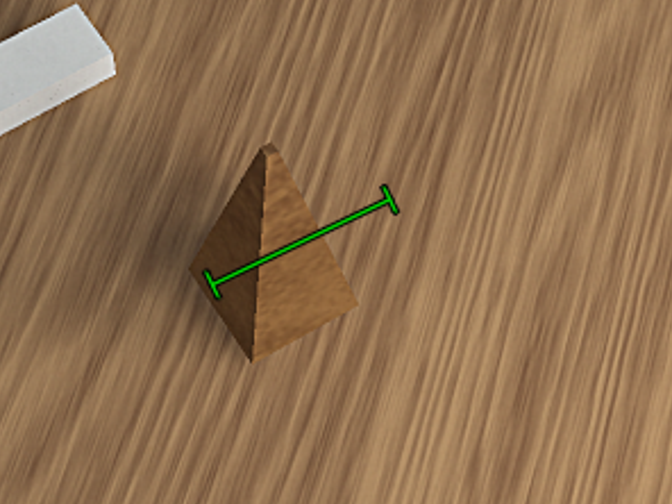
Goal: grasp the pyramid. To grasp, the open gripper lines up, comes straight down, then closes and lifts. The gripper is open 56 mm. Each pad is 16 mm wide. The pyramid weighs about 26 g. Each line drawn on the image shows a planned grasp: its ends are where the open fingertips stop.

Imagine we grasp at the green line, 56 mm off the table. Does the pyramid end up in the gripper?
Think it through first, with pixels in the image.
Open fingertips: (212, 284) and (389, 199)
Way in: clear.
Between the pads: nothing. They close 2 mm to the side of it.
Answer: No.
